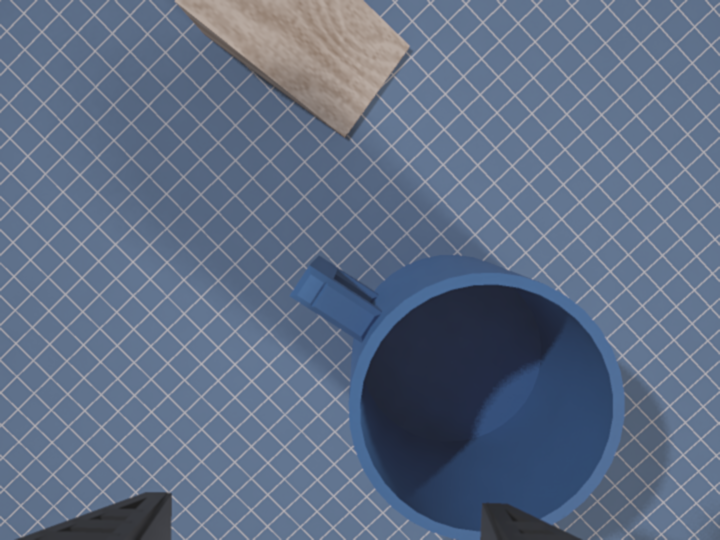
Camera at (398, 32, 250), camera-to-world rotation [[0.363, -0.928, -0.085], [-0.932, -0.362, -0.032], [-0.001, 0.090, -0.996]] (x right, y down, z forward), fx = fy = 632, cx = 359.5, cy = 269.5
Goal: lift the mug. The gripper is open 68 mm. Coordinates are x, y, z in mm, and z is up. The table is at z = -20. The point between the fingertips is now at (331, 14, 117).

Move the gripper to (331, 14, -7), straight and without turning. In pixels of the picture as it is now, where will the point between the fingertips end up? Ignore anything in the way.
(342, 379)

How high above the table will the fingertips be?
13 mm

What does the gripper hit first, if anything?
The mug
